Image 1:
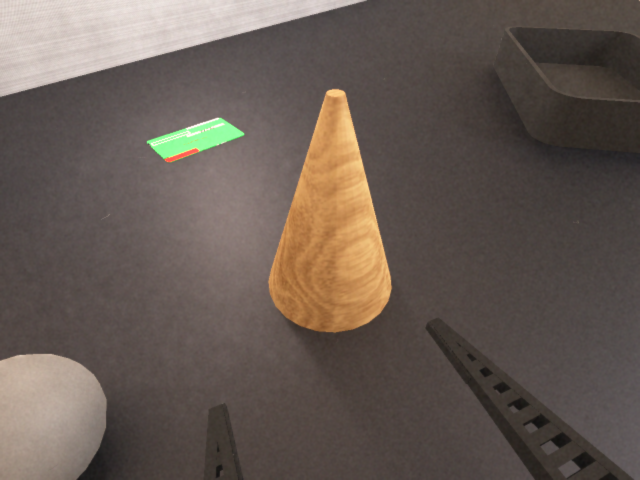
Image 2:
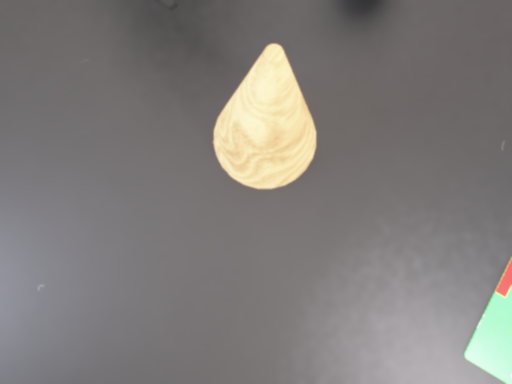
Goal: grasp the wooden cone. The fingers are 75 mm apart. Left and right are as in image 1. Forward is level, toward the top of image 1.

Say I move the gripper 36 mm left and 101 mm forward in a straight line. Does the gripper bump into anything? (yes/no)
yes
